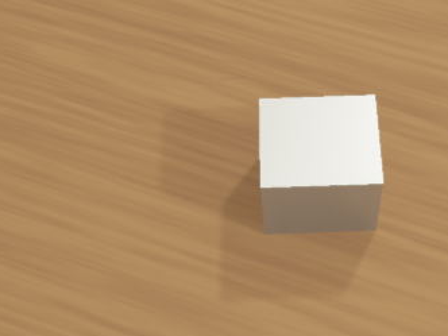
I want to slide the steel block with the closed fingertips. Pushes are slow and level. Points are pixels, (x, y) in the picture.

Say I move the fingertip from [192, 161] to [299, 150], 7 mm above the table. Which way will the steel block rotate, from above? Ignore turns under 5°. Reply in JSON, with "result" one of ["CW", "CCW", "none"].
{"result": "CW"}
